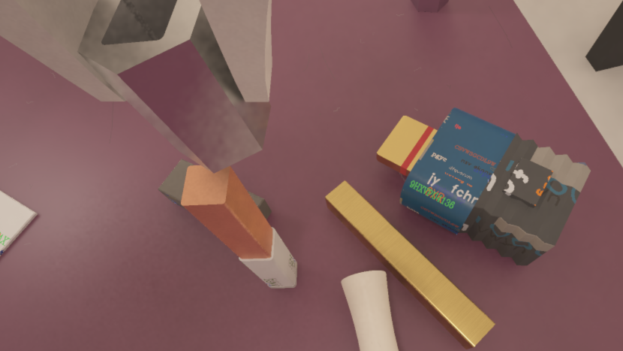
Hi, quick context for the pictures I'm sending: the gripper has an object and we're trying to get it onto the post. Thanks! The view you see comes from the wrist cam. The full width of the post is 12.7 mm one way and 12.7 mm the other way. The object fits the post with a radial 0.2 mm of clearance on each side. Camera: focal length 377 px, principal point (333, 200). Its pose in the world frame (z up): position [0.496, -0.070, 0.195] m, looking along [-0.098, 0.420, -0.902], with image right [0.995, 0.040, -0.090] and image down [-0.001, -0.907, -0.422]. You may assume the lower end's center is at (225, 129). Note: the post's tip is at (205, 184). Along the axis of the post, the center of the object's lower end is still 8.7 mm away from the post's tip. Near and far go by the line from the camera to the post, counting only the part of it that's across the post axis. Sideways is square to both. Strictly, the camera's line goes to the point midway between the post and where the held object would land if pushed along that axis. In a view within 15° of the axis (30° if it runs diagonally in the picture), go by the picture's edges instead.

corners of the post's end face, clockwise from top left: (187, 165), (230, 163), (225, 203), (180, 205)
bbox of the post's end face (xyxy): [180, 163, 230, 205]
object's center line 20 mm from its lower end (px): (186, 77)
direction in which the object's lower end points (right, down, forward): [0.18, 0.42, 0.89]
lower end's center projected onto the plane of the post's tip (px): (235, 146)
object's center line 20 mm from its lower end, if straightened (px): (194, 76)
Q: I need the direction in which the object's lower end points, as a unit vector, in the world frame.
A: [0.09, 0.00, -1.00]
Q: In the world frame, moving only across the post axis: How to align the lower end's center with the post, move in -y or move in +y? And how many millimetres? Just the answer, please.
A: 12.4 mm -y
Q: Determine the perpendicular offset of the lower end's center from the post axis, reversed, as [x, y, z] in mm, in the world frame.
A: [-6.8, -12.4, 0.0]
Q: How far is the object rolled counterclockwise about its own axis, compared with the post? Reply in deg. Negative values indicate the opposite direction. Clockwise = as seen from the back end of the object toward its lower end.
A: -6
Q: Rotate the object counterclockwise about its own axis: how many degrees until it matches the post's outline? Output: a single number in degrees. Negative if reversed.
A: +6
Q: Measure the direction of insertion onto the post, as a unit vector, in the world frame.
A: [0.00, 0.00, -1.00]
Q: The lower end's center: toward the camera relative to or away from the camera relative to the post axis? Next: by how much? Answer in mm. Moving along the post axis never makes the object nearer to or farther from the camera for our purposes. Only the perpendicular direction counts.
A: 5.4 mm away
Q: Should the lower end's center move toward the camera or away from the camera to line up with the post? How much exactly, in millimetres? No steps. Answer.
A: 5.4 mm toward
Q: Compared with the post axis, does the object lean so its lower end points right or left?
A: right
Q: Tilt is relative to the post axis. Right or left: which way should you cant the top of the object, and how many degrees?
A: Right, 4 degrees
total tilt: 5°
